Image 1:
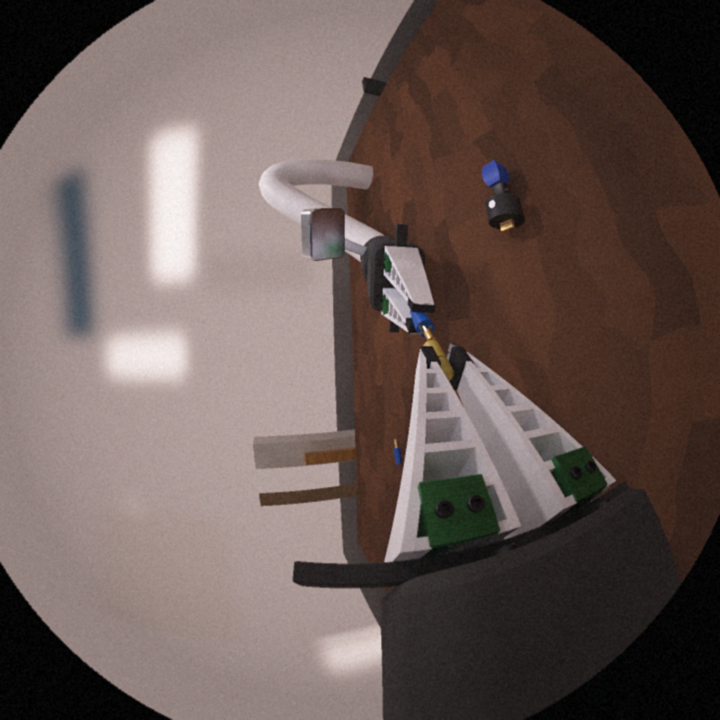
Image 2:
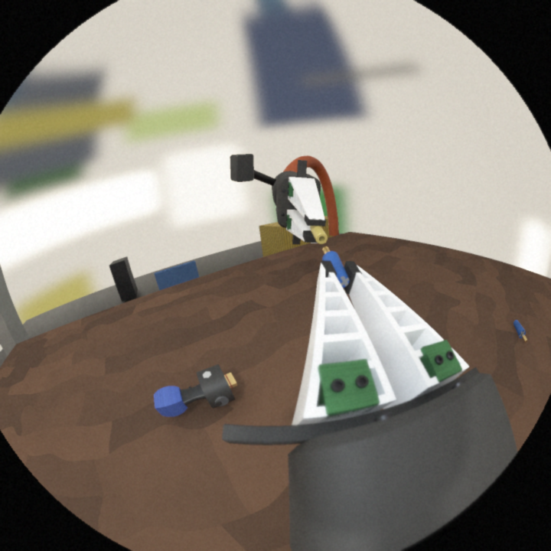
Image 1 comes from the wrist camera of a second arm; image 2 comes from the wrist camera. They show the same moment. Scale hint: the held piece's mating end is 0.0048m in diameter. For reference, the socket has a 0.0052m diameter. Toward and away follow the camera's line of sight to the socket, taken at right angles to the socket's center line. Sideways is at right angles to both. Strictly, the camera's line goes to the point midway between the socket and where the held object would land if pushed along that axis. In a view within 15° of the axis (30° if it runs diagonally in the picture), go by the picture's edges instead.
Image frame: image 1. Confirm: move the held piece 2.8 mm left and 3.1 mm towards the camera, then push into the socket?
Yes. It's already straight, so go ahead.
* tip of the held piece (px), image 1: (431, 340)
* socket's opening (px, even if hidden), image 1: (430, 347)
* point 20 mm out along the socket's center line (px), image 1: (422, 331)
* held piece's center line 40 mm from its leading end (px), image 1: (416, 313)
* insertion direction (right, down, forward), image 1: [0.00, 0.55, -0.83]
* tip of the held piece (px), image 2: (325, 248)
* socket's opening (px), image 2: (321, 238)
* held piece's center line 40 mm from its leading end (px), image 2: (340, 279)
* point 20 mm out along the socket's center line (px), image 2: (328, 250)
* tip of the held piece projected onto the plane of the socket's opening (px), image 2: (322, 243)
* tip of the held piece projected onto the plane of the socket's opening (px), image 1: (436, 348)
